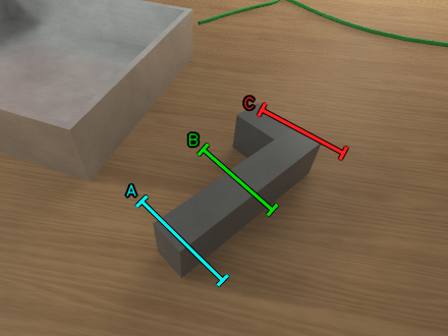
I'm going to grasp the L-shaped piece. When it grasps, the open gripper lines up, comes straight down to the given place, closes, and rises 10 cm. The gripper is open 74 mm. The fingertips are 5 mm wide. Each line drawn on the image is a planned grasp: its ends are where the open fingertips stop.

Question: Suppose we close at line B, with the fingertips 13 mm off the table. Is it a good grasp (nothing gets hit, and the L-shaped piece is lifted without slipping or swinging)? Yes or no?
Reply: Yes
